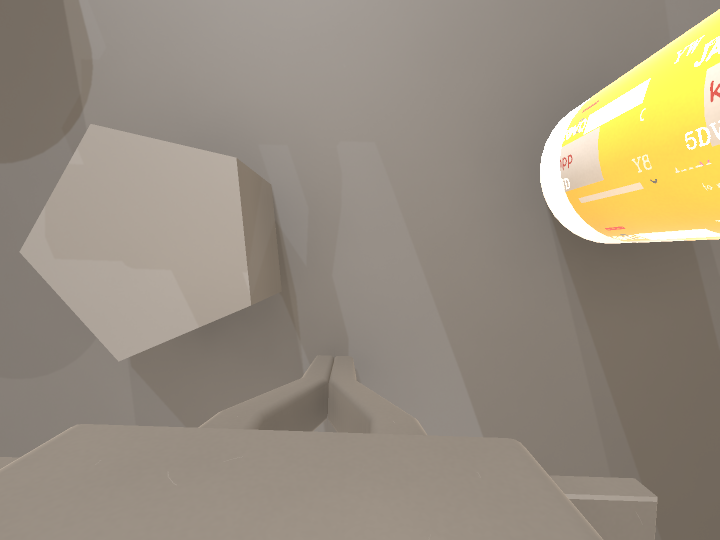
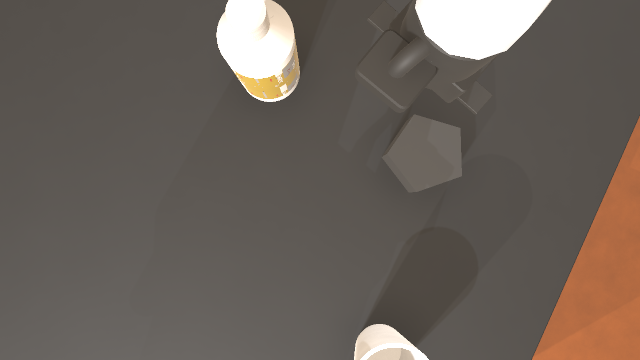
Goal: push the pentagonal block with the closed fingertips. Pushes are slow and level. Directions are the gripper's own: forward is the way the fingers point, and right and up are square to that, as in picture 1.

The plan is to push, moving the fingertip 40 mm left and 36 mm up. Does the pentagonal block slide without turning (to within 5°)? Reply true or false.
true

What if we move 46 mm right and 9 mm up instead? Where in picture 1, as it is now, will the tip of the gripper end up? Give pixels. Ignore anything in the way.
(446, 355)

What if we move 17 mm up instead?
(335, 333)

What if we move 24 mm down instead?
(332, 431)
